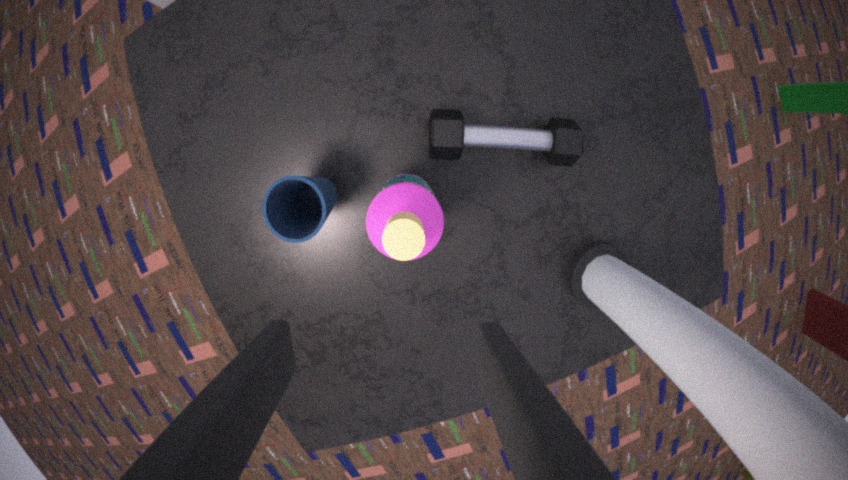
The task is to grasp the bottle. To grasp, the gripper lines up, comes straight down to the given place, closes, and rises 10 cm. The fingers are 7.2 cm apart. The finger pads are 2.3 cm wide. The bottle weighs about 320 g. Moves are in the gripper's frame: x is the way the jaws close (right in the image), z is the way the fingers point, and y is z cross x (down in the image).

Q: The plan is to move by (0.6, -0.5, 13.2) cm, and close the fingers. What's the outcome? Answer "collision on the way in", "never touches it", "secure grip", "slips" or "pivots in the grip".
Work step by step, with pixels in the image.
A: Open fingertips: (354, 246) and (453, 247)
Their height above the table: 16.3 cm
Way in: clear.
The fingers overlap it by 2.3 cm from their tips.
Width at the pads: 2.7 cm
Once gripped, the pads press on it about 5° from head-on.
Weight: about 320 g
Center of mass: (405, 211), 0.8 cm horizontally from the middle of where it's gripped
The pads can hold that.
Answer: secure grip

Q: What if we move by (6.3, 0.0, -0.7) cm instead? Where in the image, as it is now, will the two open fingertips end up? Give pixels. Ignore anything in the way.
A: (455, 359) and (625, 345)

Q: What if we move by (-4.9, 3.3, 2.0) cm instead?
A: (224, 375) and (360, 387)

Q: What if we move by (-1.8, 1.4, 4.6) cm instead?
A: (288, 323) and (424, 326)

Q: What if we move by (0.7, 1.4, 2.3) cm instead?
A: (325, 348) and (483, 348)

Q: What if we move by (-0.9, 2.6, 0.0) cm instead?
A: (282, 397) and (451, 402)

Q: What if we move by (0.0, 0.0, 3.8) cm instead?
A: (315, 306) and (464, 308)

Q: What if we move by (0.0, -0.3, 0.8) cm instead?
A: (297, 330) and (474, 332)

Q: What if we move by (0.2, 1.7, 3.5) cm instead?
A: (321, 339) and (467, 340)
